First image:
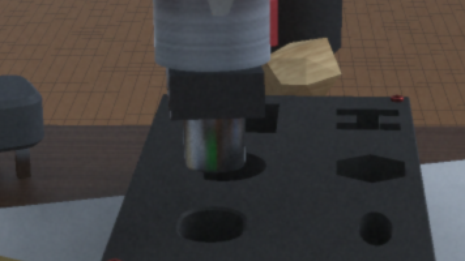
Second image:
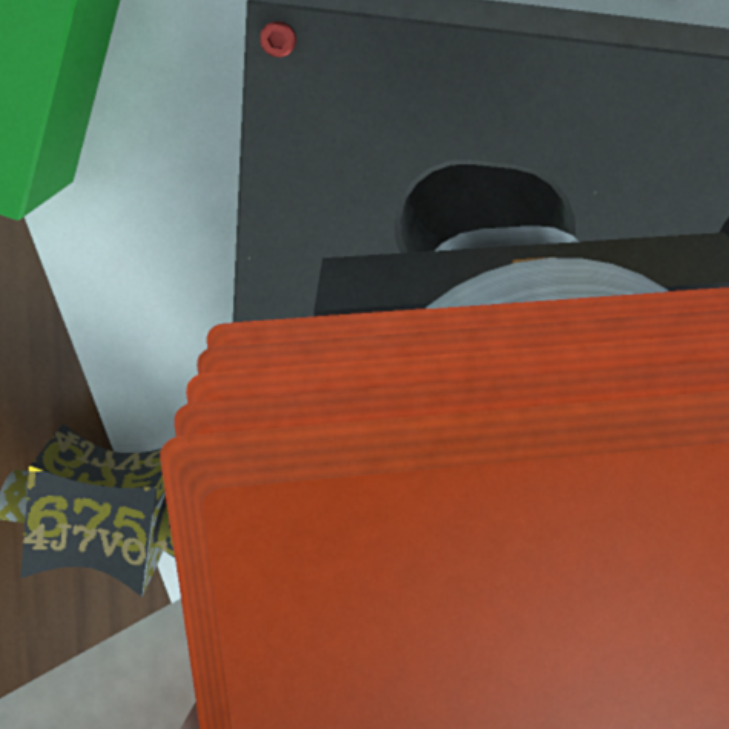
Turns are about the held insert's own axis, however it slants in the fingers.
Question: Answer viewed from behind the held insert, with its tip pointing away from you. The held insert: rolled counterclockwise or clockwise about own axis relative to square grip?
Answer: clockwise
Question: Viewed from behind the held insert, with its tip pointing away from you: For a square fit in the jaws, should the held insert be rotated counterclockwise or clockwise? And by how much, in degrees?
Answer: counterclockwise, 2°
